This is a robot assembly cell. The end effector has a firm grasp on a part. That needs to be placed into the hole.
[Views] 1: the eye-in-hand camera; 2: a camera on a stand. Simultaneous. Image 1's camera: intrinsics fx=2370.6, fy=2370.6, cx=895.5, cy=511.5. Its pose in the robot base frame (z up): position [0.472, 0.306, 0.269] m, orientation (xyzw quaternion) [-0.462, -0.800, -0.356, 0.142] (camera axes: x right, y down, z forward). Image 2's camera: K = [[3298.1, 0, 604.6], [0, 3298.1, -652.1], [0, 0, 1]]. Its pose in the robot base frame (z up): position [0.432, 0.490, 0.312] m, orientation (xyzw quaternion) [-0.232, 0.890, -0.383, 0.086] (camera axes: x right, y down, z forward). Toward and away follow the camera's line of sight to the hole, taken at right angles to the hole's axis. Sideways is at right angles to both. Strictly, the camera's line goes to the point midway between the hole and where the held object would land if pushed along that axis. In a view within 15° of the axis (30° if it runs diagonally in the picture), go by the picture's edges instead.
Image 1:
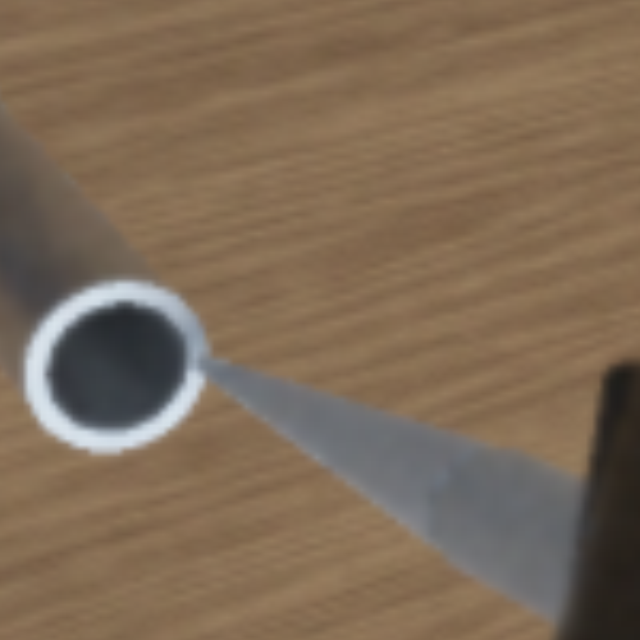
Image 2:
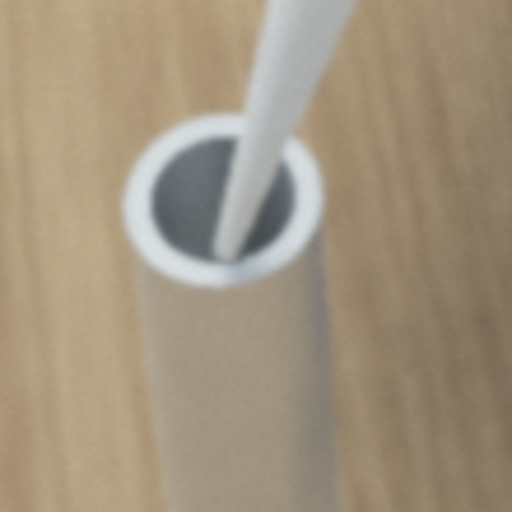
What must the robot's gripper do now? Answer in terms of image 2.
Tilt the part's rear end 13° left, pivoting on its leading end. Shift the part 0.0057 m to the far side. Then guide it straight in.
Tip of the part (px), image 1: (204, 364)
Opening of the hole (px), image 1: (118, 367)
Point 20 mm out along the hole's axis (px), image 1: (213, 483)
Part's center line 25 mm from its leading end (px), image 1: (332, 429)
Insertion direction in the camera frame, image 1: [-0.56, -0.44, 0.71]
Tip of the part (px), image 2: (225, 251)
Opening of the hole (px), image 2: (223, 198)
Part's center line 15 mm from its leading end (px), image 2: (266, 131)
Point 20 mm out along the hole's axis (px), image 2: (206, 34)
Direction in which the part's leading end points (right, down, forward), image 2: [-0.25, 0.71, 0.66]
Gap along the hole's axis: 0.0024 m
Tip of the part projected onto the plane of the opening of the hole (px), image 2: (227, 270)
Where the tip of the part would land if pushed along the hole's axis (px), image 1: (193, 352)
